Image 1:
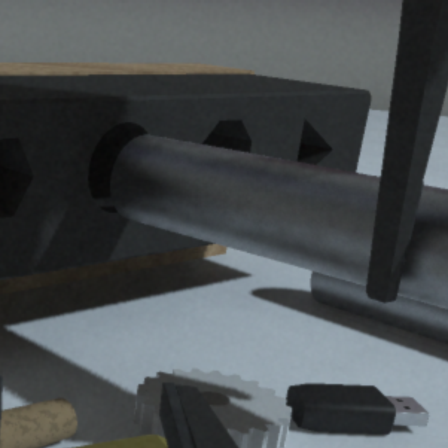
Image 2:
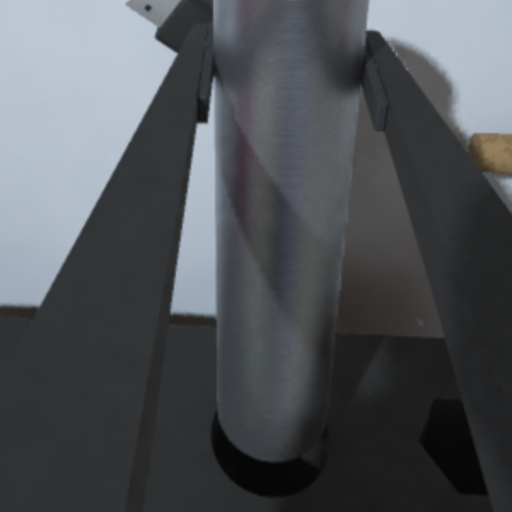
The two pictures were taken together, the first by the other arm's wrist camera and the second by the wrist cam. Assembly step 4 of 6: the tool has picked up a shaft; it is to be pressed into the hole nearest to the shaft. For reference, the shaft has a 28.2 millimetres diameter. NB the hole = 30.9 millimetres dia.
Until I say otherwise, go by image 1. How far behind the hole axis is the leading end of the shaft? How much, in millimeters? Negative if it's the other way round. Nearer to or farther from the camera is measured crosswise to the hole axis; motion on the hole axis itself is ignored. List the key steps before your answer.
Image 1: tip at (137, 177), hole at (122, 168)
Image 2: tip at (271, 408), hole at (269, 433)
Let g be the gap along the axis, d the offset away from image 1's camera, and s the offset downward in image 1
s ≈ 1.5 mm
In image 1 it looks 5.6 mm out along the axis: 0.71 g + 0.7 d = 5.6
In image 2 it looks 0.0 mm across the axis (right is positive): -0.99 d + 0.16 s = 0.0
Solving: g = 7.6 mm, d = 0.2 mm
So: 0.2

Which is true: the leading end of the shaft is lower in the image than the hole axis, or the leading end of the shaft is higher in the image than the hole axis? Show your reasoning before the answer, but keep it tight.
Tip at (137, 177), hole at (122, 168)
Gap along the axis ≈ 7.6 mm
Pushed straight in, it lands at (121, 172)
Its miss has a component of 4.5 px toward the bottom of the picture
Scale that way ≈ 3.02 px/mm
Offset = 4.5 / 3.02 = 1.5 mm
So: Lower

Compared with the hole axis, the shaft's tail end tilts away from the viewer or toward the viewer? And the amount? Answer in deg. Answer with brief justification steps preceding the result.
If it were straight, the shaft would be seen about 46° from end-on
It's seen about 47° from end-on
Its tail end leans 47 - 46 = 1° away from the viewer, so its tip points toward the viewer
So: 1° away
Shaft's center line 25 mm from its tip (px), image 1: (194, 190)
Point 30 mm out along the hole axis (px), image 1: (187, 186)
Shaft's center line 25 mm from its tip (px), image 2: (274, 341)
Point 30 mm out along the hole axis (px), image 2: (276, 352)
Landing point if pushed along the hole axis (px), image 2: (270, 428)
